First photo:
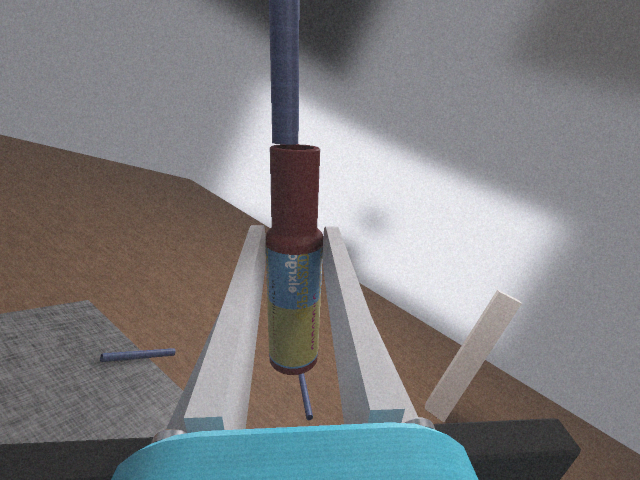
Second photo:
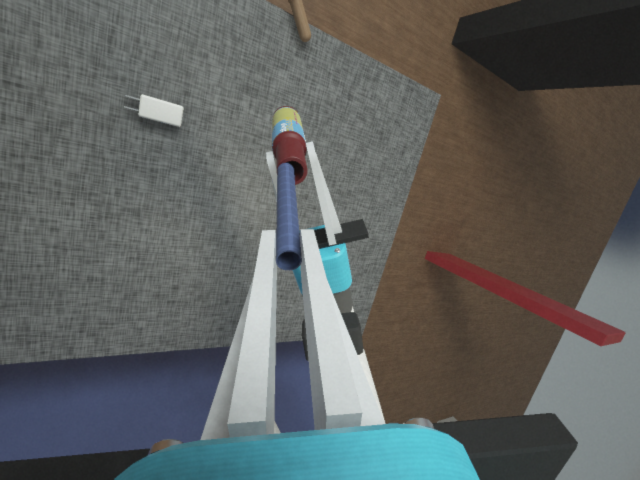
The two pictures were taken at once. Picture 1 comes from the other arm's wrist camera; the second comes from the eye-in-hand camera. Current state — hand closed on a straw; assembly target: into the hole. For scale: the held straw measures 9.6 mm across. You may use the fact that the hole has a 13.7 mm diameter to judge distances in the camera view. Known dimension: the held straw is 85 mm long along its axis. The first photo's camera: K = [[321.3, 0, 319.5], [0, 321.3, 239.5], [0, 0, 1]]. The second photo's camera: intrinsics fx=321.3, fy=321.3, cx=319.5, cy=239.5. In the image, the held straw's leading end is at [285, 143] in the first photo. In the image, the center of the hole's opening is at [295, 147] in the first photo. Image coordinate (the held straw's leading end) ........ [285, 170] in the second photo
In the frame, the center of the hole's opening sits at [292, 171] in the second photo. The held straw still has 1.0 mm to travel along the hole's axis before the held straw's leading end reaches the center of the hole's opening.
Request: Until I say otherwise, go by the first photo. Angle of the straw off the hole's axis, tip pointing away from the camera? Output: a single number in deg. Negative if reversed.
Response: -3

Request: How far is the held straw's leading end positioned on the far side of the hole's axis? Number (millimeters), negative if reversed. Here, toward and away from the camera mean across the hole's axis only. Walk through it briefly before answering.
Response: The first photo: tip at [285, 143], hole at [295, 147]
The second photo: tip at [285, 170], hole at [292, 171]
Let g be the gap along the axis, d the offset away from the first photo's camera, and s the offset to the right in the first photo
s ≈ -3.5 mm
In the first photo it looks 1.2 mm out along the axis: 0.99 g + 0.13 d = 1.2
In the second photo it looks -0.8 mm out along the axis: 0.43 g - 0.9 d - 0.13 s = -0.8
Solving: g = 1.0 mm, d = 1.9 mm
=> +1.9
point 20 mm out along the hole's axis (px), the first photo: [295, 85]
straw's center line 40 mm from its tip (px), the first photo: [284, 12]
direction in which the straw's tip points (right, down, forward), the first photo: [-0.03, 0.94, 0.35]
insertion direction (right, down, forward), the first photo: [-0.04, 0.92, 0.40]
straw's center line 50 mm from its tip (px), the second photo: [287, 213]
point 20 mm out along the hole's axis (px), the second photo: [294, 187]
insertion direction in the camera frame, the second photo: [-0.12, -0.60, 0.79]
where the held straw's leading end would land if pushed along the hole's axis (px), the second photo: [285, 170]
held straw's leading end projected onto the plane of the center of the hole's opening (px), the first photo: [285, 146]
